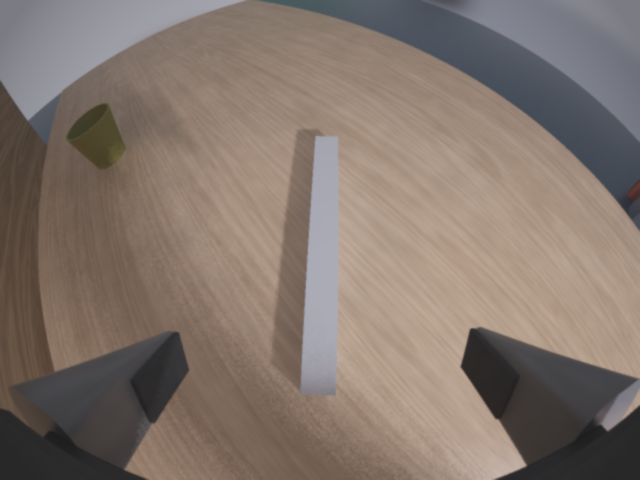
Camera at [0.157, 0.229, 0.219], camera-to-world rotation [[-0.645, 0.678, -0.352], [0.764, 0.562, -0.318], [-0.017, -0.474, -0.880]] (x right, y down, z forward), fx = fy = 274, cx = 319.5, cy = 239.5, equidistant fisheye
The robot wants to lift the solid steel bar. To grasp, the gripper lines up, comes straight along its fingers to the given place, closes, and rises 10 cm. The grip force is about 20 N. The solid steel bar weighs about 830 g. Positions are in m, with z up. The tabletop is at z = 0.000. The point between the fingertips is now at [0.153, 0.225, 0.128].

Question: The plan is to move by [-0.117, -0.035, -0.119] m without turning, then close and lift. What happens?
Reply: A finger hits the solid steel bar on the way in.

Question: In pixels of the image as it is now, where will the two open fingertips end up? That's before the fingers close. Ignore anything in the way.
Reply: [323, 236] and [429, 235]

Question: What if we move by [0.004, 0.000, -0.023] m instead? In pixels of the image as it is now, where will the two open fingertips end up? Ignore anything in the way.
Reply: [203, 363] and [435, 362]

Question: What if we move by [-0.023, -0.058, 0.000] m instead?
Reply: [152, 219] and [373, 213]
